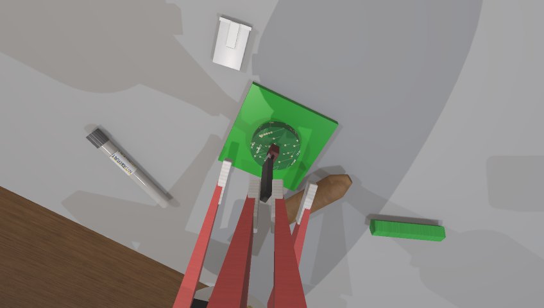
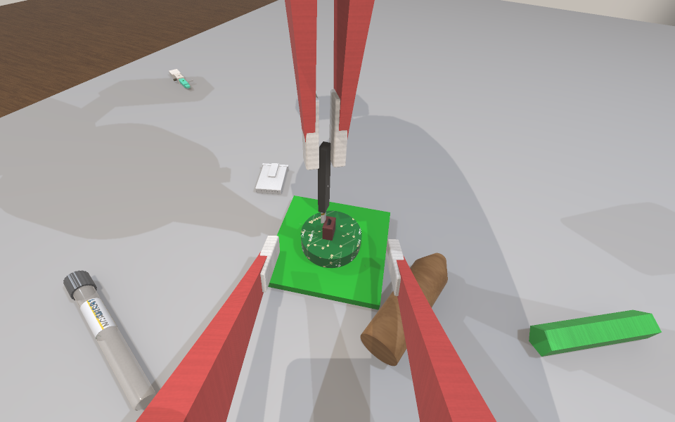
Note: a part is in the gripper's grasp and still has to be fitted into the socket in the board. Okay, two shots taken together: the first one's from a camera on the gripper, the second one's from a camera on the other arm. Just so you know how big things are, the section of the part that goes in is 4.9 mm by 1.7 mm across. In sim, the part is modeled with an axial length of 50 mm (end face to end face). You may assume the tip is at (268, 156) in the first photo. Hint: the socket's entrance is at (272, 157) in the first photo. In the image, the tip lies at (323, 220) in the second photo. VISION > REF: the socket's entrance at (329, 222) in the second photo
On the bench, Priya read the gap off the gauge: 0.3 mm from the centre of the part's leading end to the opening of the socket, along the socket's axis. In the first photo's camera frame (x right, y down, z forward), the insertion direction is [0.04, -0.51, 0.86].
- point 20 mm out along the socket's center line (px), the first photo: (271, 173)
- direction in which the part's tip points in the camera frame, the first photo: [0.02, -0.45, 0.89]
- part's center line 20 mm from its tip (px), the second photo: (323, 194)
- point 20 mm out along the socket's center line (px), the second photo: (330, 197)
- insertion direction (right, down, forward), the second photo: [-0.04, 0.67, 0.74]
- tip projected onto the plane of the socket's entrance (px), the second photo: (323, 221)
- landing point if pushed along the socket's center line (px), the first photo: (268, 155)
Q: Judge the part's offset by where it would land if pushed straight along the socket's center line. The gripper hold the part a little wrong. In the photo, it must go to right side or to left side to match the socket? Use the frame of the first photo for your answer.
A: Right side
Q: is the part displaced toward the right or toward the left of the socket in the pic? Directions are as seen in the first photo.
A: toward the left
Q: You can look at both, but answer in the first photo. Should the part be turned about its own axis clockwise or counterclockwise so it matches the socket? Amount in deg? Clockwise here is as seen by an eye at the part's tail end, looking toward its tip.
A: Can't tell exactly from this view: probably between 5° clockwise and 31° counterclockwise. A closer look or another angle would help.
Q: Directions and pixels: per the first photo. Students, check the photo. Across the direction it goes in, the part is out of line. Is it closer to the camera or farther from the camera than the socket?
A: Closer
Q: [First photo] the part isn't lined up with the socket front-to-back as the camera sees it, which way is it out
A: forward, toward the camera
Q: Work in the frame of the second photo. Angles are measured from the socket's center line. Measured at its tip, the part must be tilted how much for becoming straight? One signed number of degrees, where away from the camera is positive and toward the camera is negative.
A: +4°
